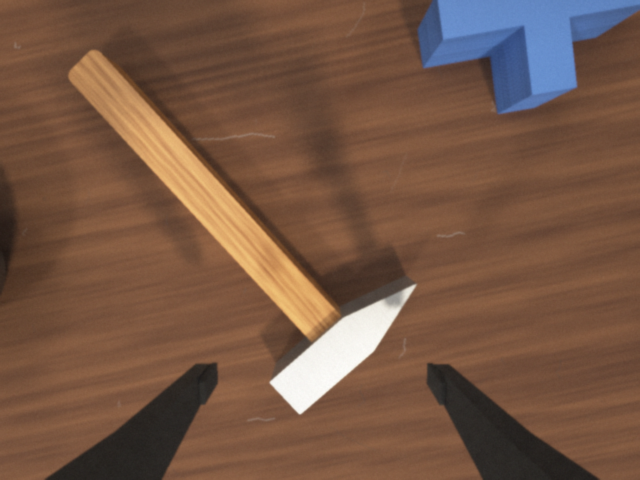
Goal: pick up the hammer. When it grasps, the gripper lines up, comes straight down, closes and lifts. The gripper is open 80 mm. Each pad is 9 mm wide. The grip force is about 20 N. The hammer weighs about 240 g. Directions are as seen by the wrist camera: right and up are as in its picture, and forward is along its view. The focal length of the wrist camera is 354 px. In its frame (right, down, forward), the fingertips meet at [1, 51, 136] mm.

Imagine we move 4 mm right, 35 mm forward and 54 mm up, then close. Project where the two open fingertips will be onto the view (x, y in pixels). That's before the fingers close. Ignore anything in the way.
[246, 234] and [412, 234]

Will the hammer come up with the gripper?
No.
